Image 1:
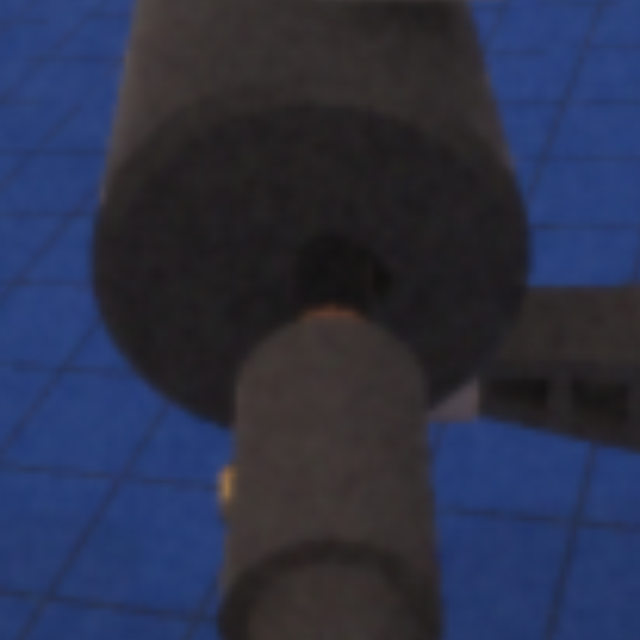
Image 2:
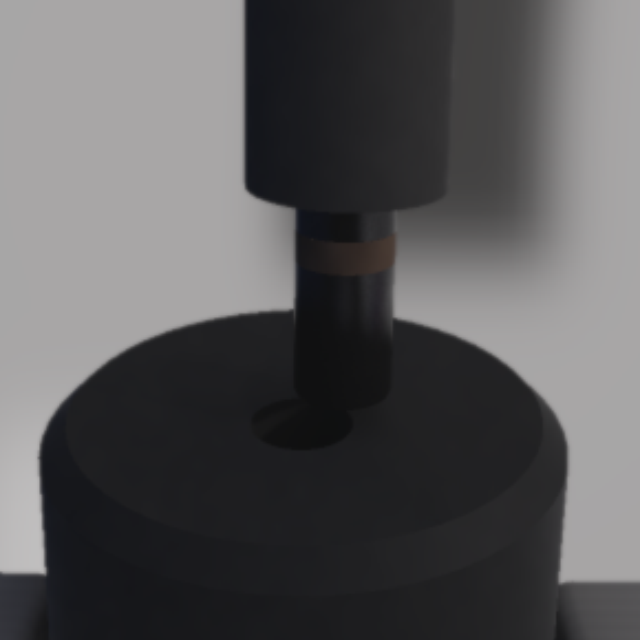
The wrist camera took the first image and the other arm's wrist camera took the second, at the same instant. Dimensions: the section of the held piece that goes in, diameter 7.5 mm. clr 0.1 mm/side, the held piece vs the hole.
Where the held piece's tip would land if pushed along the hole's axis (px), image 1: [330, 254]
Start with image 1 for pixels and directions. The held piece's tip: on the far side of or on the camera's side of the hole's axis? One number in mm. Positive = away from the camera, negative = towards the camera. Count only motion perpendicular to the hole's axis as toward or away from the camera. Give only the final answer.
-3.1
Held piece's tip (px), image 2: [342, 389]
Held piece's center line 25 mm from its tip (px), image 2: [348, 64]
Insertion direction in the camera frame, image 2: [-0.02, 0.97, 0.25]
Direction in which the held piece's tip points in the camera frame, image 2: [-0.02, 0.98, 0.22]
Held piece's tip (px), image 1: [331, 268]
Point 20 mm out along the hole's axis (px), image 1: [360, 442]
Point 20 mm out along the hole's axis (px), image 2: [304, 167]
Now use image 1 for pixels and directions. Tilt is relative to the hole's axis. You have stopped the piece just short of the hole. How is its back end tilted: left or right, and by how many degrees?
Left, 2°
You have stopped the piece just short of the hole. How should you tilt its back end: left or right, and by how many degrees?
Right, 2°
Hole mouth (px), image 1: [348, 282]
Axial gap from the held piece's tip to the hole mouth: 2.0 mm
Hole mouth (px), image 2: [301, 423]
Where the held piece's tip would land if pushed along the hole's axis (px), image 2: [341, 412]
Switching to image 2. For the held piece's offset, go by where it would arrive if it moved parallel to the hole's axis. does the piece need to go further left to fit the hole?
yes
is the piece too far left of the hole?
no
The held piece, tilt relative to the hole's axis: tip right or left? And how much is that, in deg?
0°
